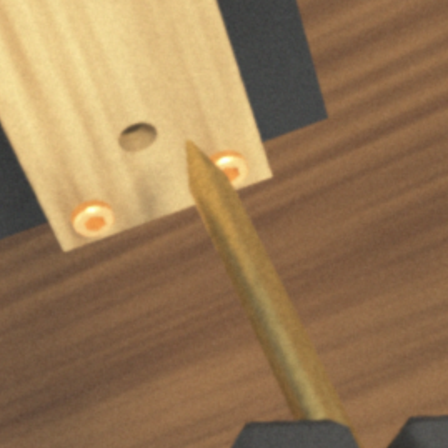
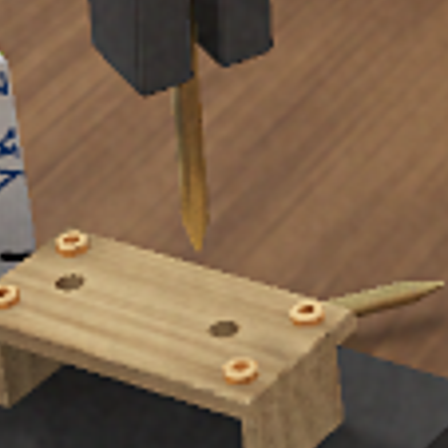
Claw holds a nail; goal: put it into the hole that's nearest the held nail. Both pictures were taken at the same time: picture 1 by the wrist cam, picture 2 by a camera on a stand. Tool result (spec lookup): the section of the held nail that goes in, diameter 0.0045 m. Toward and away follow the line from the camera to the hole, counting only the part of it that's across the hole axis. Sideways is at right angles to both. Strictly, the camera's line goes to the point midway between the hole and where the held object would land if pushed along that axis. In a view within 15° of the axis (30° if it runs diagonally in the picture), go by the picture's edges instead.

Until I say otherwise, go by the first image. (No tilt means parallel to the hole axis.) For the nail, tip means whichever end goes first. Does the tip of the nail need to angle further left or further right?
Further left
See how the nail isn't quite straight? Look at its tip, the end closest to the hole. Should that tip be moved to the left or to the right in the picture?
Left
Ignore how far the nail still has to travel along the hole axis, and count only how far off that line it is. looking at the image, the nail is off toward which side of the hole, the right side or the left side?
the right side
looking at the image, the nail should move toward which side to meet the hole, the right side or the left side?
the left side
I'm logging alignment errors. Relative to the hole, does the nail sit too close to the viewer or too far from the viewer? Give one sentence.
It sits too close to the viewer.
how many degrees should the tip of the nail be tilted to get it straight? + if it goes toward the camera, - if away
-6.1°
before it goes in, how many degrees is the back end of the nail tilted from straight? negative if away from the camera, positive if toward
-6.1°
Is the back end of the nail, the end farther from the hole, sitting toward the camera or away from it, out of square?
Away from it
